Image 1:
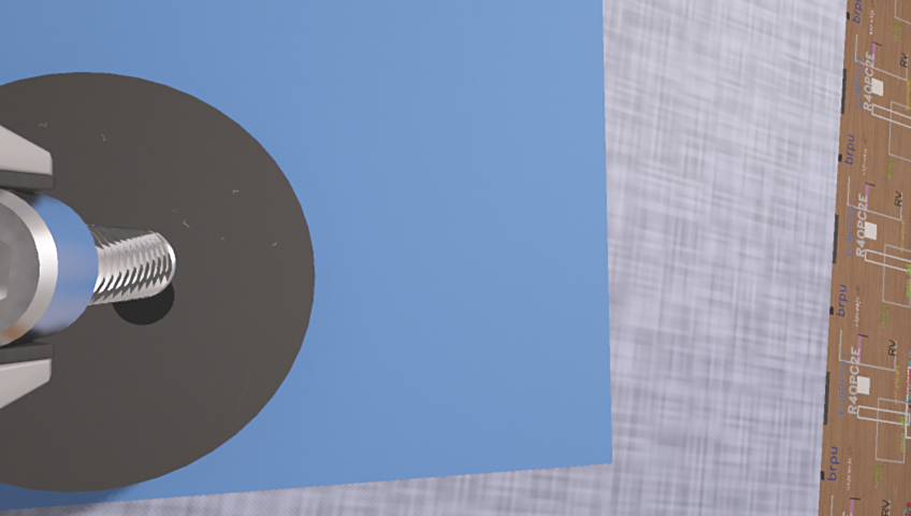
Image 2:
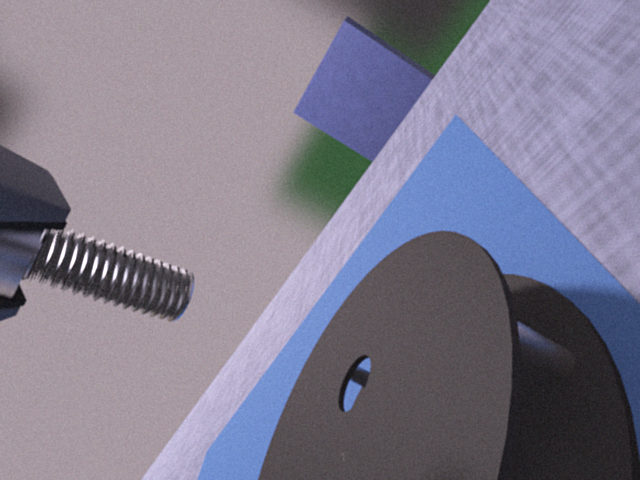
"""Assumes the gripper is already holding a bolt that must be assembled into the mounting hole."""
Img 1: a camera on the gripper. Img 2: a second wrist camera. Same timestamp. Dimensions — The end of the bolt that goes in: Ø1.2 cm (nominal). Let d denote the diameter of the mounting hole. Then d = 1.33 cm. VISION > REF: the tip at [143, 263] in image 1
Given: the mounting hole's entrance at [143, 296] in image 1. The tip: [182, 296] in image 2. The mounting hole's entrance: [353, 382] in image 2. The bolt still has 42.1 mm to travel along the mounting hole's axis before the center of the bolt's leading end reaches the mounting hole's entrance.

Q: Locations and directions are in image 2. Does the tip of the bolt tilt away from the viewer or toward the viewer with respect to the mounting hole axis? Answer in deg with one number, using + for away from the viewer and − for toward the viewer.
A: 20
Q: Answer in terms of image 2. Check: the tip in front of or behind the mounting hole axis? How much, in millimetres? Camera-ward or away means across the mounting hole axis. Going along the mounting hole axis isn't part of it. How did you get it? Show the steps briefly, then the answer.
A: Tip at [182, 296], mounting hole at [353, 382]
Gap along the axis ≈ 42.1 mm
Pushed straight in, it lands at [345, 379]
Its miss has a component of 9.2 px away from the viewer
Scale that way ≈ 1.64 px/mm
Offset = 9.2 / 1.64 = 5.6 mm
=> Behind, 5.6 mm
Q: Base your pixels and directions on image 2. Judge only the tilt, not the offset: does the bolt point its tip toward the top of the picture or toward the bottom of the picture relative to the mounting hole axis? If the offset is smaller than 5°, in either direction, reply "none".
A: Up
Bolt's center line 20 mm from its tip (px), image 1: [71, 265]
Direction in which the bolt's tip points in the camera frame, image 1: [0.02, 0.00, 1.00]
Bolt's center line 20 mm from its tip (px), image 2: [86, 266]
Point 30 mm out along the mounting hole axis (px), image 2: [234, 322]
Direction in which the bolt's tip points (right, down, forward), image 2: [0.77, 0.37, 0.53]
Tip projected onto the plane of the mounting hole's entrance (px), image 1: [163, 280]
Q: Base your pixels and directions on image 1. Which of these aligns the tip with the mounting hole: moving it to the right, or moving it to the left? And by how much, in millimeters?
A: Left, 4.2 mm
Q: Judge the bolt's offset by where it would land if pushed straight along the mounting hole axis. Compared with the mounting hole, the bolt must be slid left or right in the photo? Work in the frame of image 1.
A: Left
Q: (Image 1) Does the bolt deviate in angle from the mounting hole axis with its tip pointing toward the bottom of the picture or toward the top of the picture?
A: Up
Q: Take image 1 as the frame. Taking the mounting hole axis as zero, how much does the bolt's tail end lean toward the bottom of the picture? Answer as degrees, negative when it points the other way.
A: 6
